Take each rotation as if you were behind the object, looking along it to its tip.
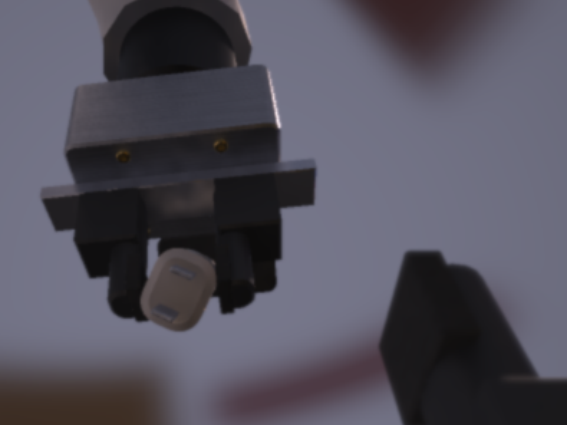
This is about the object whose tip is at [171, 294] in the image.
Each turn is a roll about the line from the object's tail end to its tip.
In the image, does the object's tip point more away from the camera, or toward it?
toward

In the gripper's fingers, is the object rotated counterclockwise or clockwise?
counterclockwise
